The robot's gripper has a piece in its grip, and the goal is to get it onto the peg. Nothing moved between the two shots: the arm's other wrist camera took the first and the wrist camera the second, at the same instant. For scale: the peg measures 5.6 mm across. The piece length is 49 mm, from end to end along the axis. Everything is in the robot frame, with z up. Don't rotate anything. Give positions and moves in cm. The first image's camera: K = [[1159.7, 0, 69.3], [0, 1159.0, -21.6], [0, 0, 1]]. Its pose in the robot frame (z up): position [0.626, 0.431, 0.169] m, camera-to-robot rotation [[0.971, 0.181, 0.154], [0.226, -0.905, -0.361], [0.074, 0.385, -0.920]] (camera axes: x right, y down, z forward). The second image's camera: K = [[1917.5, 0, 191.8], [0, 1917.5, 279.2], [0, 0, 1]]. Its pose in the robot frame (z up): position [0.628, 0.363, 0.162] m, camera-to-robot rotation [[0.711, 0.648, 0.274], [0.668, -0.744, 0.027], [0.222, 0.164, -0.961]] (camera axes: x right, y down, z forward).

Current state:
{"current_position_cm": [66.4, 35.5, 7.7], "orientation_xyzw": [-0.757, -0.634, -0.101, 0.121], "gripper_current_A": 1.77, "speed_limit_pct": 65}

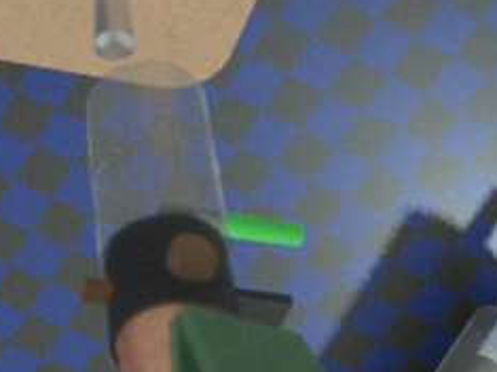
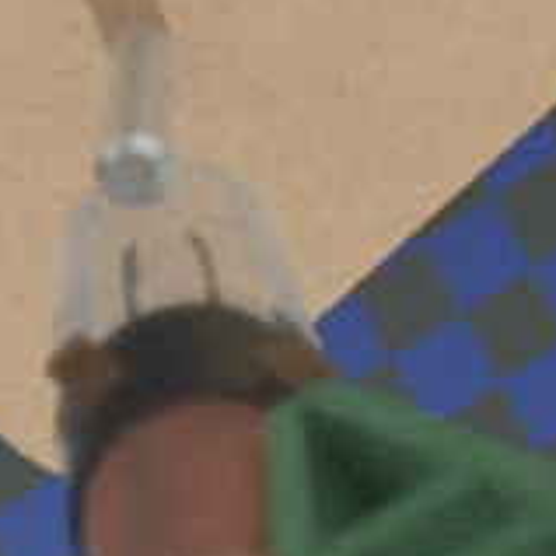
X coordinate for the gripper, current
66.4

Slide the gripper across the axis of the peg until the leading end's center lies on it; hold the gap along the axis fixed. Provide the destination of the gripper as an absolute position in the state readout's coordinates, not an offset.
[66.0, 35.6, 7.7]
